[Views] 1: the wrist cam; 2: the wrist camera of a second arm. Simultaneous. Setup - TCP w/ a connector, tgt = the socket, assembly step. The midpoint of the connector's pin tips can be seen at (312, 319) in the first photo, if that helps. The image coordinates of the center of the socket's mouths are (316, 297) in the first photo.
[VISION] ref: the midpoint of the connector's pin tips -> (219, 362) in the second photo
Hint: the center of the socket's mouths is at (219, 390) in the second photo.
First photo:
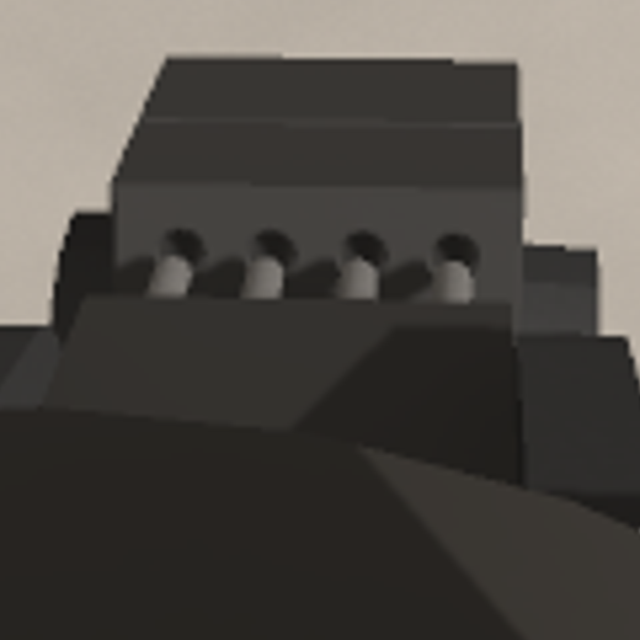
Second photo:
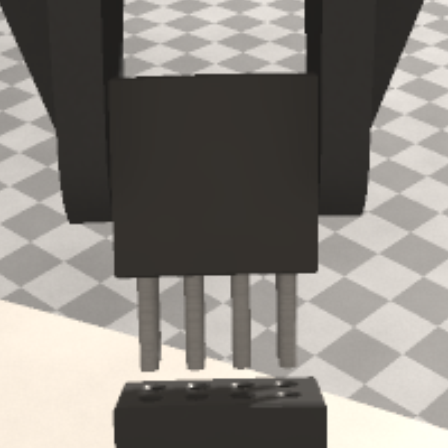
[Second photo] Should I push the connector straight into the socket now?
Yes. It's lined up and straight, so guide it straight in.
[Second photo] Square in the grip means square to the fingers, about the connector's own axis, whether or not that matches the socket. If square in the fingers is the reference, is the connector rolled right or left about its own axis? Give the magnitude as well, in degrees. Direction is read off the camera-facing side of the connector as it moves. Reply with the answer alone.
0°
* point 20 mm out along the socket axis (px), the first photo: (289, 450)
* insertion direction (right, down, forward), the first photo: [0.00, -0.43, 0.90]
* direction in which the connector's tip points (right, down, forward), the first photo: [0.00, -0.43, 0.90]
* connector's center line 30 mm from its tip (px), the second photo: (213, 94)
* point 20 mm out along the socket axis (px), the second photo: (215, 214)
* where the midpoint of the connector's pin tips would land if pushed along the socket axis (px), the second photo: (219, 390)
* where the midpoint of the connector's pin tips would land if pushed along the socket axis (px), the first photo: (316, 297)
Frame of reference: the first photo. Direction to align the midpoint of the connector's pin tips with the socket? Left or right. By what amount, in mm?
0.0 mm
